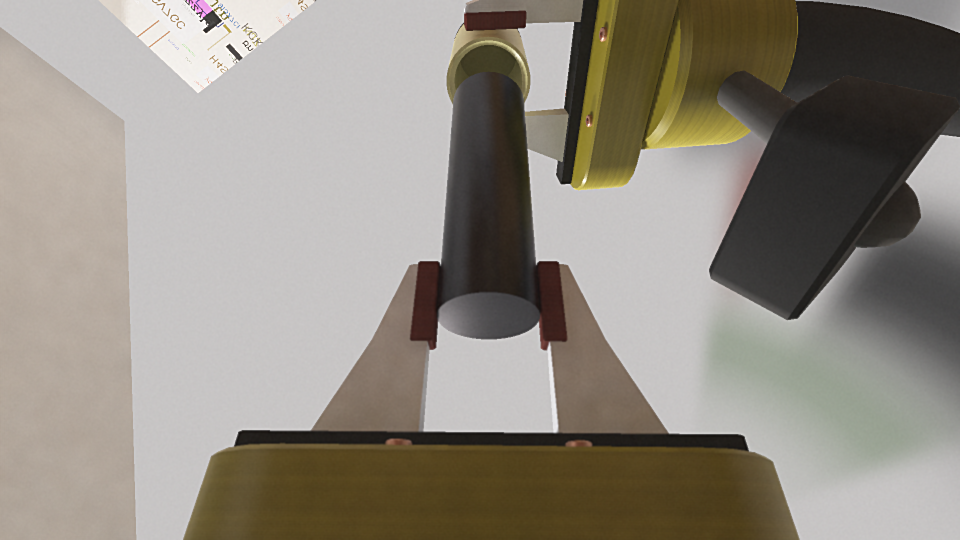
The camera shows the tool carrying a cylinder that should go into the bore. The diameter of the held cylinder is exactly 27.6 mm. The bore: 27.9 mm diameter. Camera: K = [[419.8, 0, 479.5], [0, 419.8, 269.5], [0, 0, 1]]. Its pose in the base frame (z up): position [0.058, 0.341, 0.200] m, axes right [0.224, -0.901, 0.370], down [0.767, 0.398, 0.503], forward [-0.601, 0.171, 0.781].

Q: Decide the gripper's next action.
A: Swing the cylinder's back end 15° toward the camera, pivoting on its tip. Move the cylinder 3.4 mm toward the camera. Then slide it straight in.
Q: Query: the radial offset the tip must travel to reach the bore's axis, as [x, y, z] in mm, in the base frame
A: [-0.6, -1.4, -3.1]
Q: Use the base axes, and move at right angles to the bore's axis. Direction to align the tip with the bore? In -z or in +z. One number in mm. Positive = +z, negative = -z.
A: -3.1
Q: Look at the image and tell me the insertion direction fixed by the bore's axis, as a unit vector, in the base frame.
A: [-0.96, -0.15, 0.25]
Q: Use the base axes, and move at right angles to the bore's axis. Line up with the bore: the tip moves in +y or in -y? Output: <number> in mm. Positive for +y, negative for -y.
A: -1.4
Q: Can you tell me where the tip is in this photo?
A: x=488, y=105
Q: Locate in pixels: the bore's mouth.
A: x=488, y=83
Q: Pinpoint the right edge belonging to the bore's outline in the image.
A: x=522, y=82
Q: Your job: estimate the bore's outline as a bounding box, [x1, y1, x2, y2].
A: [454, 46, 522, 117]
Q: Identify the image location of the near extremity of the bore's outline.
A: x=487, y=46
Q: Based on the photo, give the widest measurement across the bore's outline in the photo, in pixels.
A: 71 px
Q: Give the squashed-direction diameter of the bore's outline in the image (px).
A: 68 px
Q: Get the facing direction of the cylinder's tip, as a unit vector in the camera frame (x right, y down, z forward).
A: [0.01, -0.83, 0.55]
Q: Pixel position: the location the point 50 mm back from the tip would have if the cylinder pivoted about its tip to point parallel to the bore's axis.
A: x=489, y=166
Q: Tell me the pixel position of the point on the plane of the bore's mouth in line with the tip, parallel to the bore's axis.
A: x=488, y=92
